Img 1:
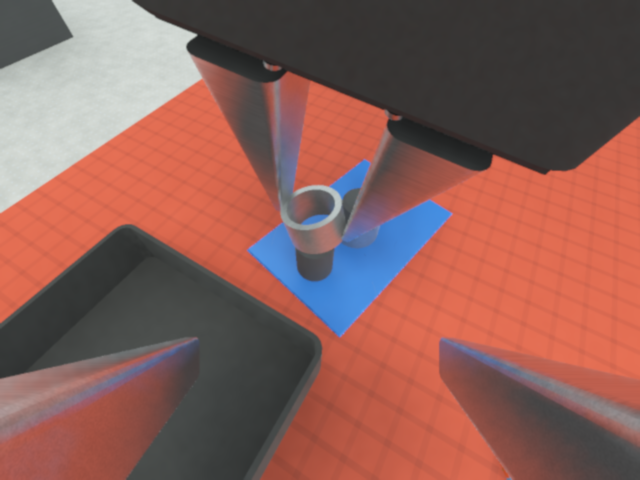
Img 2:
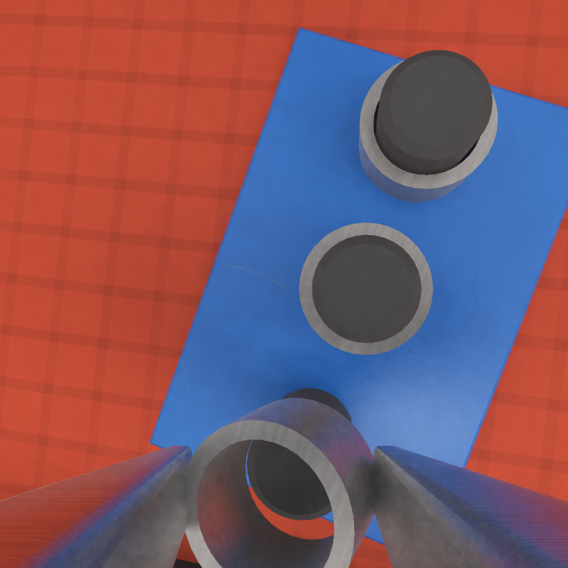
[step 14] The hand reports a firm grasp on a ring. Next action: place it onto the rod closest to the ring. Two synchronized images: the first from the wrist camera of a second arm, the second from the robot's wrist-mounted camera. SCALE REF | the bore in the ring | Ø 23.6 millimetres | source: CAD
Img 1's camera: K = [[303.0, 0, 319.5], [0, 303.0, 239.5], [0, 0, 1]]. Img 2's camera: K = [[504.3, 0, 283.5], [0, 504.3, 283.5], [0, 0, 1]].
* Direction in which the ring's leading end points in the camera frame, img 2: [0.37, 0.02, 0.93]
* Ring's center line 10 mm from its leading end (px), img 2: (281, 495)
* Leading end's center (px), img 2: (301, 476)
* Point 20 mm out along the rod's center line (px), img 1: (315, 216)
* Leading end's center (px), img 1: (318, 231)
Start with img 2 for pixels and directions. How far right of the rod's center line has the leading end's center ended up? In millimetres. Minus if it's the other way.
1.0
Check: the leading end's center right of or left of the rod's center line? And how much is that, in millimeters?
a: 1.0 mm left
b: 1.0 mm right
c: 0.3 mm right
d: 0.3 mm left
b
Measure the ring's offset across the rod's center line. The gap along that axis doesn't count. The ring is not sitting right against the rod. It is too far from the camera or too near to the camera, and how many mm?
Too near to the camera, by 1.7 mm.
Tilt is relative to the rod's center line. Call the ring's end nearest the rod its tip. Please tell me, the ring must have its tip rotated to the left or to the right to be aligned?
To the left.
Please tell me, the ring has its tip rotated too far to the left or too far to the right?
Too far to the right.
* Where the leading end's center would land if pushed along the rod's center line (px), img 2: (304, 464)
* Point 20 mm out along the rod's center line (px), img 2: (284, 514)
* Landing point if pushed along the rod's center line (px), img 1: (318, 238)
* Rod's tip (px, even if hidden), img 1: (314, 239)
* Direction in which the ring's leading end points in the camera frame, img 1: [0.20, 0.63, 0.75]
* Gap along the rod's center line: 6.5 mm
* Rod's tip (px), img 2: (297, 470)
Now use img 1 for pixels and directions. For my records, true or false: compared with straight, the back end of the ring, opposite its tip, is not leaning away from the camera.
False
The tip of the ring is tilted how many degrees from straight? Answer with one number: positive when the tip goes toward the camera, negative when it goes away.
+6°
